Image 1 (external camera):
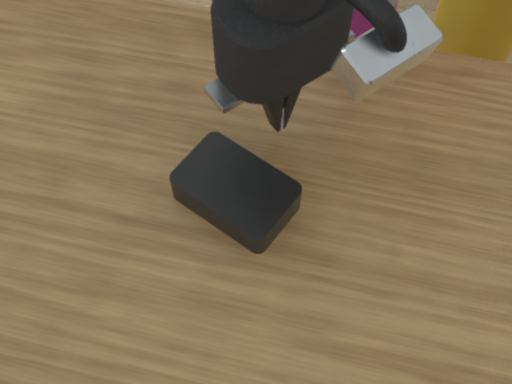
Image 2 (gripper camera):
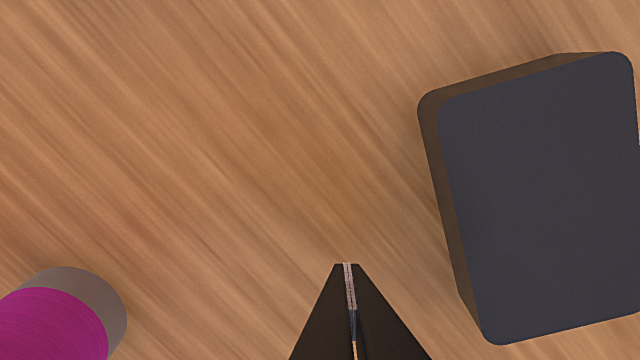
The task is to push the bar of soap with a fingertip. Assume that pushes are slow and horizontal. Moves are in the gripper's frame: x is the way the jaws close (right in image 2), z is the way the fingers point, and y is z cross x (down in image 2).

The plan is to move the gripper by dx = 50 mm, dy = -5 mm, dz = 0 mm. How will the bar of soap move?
It slides, and turns counterclockwise by about 20° (seen from above).
